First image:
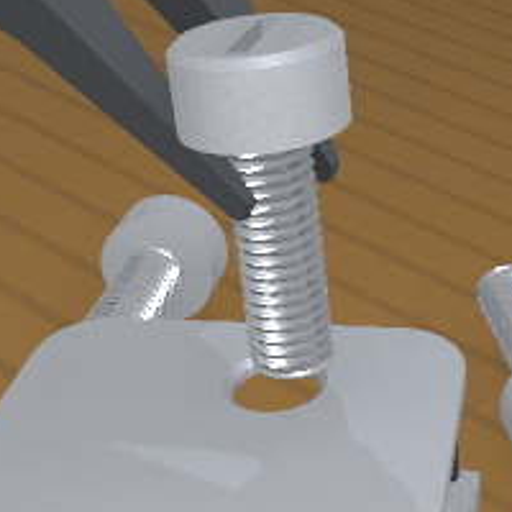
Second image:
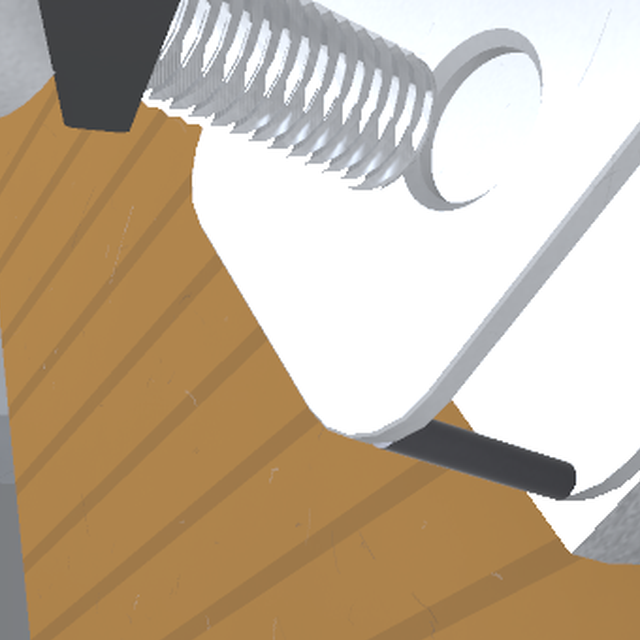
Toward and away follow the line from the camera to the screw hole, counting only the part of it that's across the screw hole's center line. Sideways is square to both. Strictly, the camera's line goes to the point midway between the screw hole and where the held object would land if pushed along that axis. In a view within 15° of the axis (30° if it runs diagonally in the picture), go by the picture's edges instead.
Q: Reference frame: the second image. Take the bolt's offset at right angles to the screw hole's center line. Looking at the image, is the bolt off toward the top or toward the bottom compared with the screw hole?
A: It's off toward the bottom of the image.
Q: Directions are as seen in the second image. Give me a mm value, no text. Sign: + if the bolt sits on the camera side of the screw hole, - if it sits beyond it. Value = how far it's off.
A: -3.8
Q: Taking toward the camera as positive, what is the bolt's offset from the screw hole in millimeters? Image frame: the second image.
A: -3.8 mm
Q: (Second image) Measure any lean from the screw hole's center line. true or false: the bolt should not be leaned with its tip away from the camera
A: true
